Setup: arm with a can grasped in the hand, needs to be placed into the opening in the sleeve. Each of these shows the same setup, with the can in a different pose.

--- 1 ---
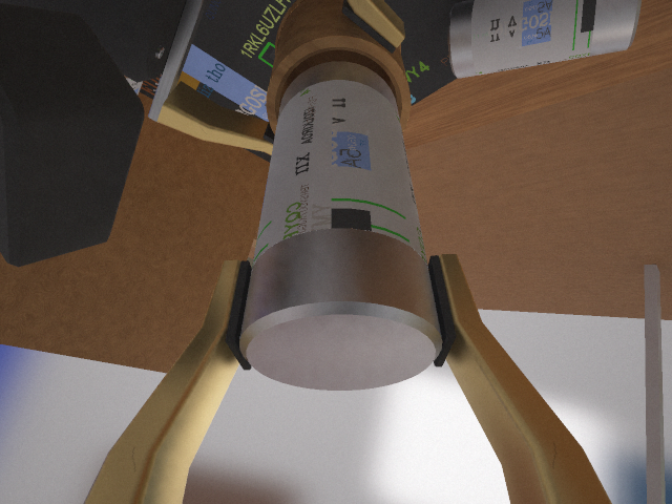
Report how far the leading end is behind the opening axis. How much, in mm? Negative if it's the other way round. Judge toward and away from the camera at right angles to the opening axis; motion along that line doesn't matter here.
0

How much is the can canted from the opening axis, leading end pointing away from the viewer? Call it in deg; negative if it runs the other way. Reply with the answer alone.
0
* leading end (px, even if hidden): (338, 118)
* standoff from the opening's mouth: 5 mm

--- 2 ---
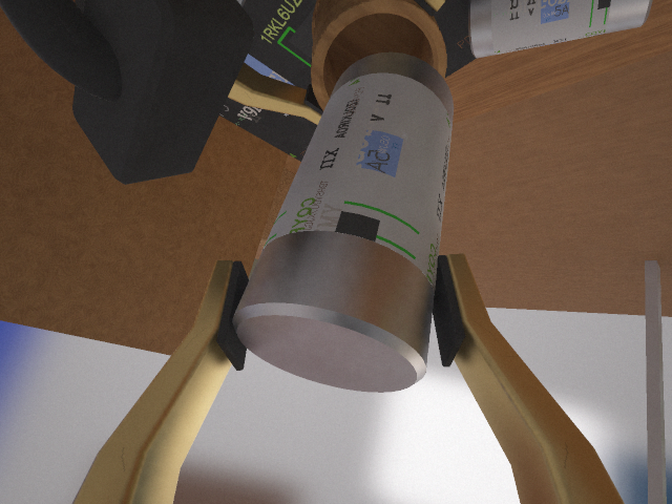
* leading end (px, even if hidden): (390, 111)
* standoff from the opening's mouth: 32 mm

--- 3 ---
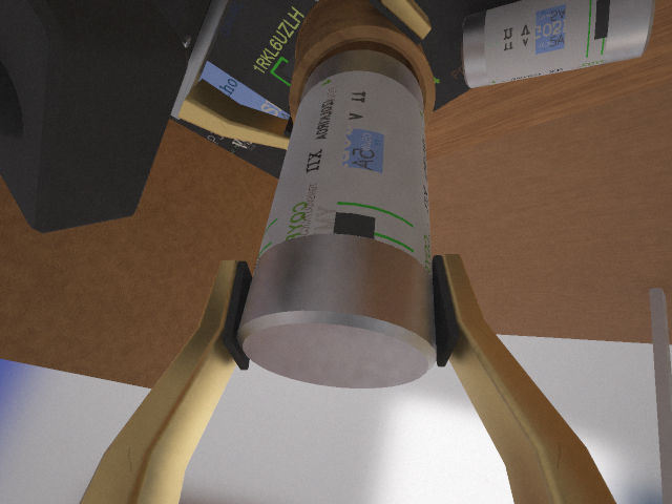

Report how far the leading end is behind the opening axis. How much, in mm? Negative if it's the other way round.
-3

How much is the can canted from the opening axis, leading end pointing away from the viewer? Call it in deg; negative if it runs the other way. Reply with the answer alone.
-6
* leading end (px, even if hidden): (361, 108)
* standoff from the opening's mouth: 6 mm

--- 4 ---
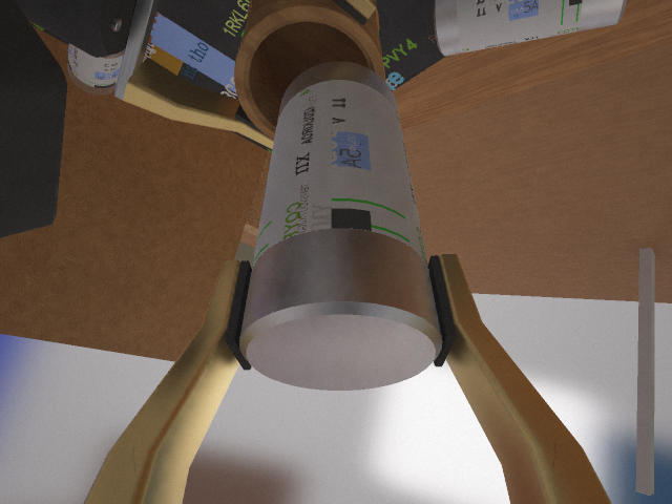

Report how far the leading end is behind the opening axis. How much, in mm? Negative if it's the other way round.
9

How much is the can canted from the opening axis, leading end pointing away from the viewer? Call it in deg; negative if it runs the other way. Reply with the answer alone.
2
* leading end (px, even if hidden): (338, 118)
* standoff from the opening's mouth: 7 mm

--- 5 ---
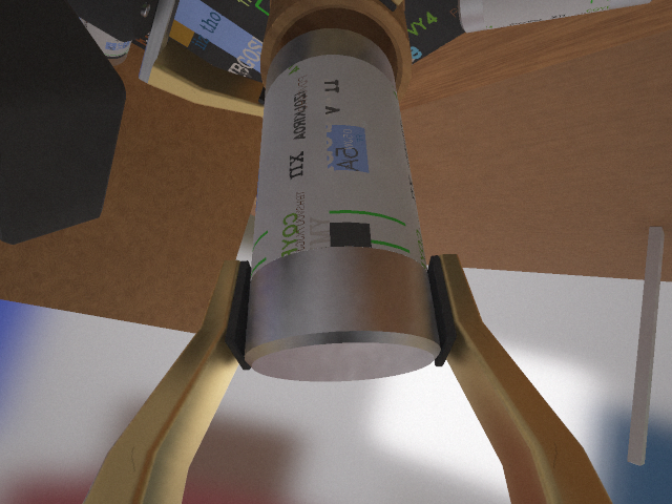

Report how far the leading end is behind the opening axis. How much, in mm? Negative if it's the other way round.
-2

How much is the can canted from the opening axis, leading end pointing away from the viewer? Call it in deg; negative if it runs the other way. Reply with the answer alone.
-3
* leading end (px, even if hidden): (330, 89)
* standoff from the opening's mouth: 12 mm

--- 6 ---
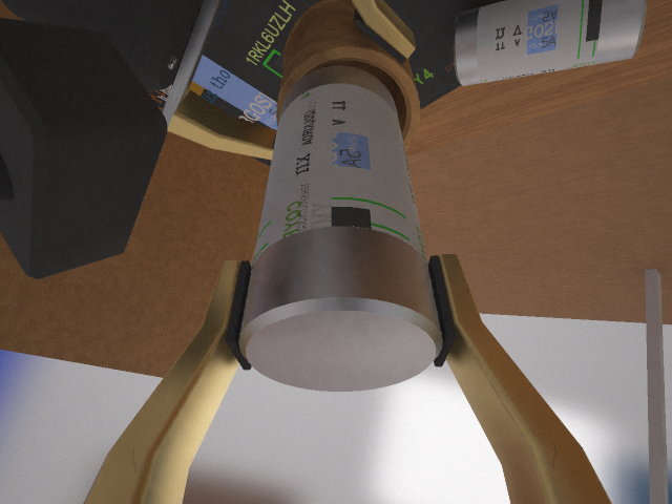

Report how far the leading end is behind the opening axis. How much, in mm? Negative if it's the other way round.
-1

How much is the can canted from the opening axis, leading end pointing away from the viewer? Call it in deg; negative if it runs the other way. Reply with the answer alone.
1
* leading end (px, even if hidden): (338, 123)
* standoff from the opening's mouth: 2 mm

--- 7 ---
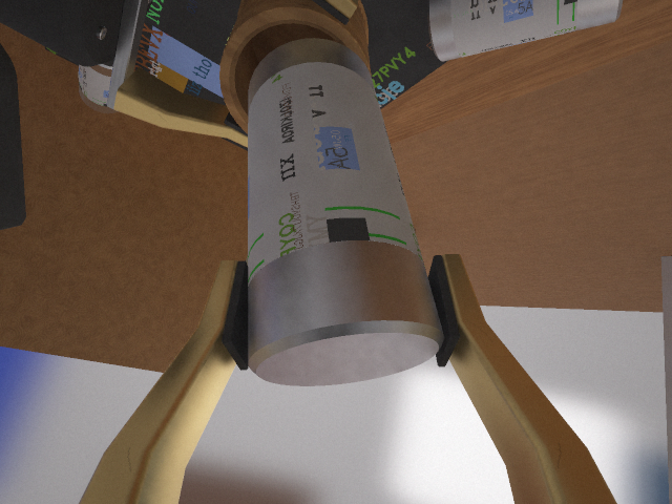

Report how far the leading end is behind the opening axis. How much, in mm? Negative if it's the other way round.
-2

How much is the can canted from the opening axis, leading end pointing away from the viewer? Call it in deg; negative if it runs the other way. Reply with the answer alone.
-6
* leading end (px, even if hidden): (311, 98)
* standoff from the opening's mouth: 6 mm

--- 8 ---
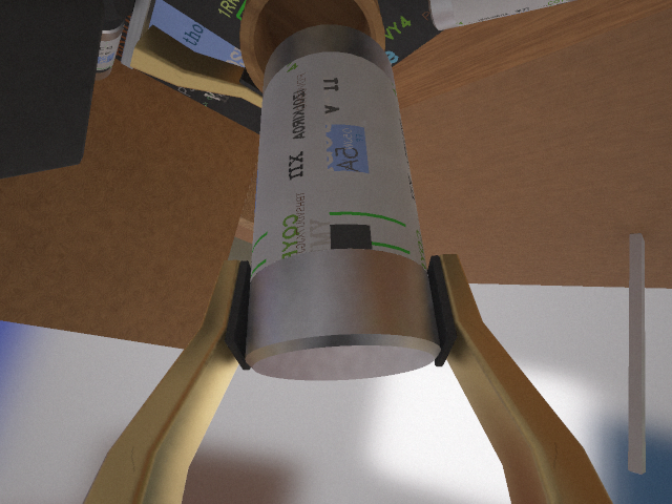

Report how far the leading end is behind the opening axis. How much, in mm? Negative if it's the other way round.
0

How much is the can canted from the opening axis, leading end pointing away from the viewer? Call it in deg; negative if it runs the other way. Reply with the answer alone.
-8
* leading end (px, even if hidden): (328, 85)
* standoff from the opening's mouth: 28 mm
